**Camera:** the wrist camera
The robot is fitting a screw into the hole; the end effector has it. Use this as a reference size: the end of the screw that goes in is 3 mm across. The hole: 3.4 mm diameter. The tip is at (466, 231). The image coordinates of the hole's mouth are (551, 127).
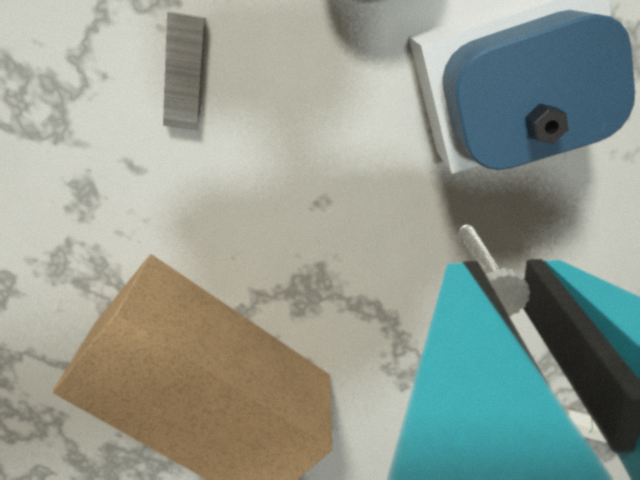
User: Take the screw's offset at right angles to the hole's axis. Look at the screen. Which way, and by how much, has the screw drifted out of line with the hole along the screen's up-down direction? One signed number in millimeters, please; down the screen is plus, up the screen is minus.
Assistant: +8.3 mm
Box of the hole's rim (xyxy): [544, 120, 558, 134]
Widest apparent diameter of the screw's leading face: 16 px
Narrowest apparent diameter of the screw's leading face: 14 px
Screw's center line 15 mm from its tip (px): (489, 270)
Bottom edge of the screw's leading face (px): (465, 239)
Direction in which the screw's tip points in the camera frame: [0.00, -0.42, 0.91]
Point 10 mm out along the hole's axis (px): (568, 138)
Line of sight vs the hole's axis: 26 deg
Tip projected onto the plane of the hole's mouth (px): (425, 160)
